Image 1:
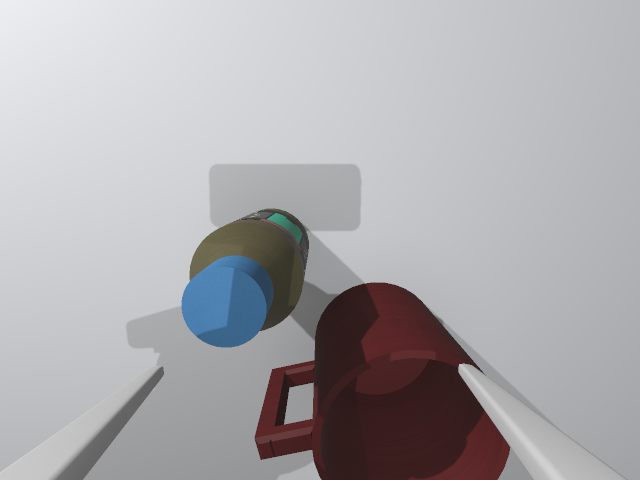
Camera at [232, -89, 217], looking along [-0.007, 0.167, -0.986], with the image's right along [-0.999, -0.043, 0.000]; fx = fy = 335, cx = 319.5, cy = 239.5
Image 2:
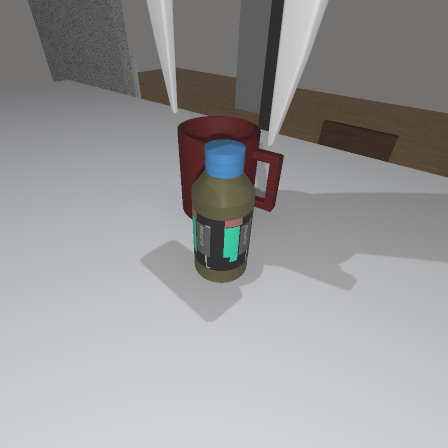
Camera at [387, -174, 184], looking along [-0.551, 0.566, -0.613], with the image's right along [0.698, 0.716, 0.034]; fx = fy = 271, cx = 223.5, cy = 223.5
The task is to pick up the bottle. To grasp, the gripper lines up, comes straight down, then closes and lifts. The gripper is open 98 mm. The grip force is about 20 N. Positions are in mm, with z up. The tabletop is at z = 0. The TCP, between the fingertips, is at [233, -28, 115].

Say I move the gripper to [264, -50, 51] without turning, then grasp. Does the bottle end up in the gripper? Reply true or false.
true

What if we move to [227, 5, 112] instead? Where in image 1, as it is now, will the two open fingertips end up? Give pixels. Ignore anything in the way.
[185, 453] and [461, 451]

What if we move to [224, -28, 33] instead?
[245, 292] and [416, 291]
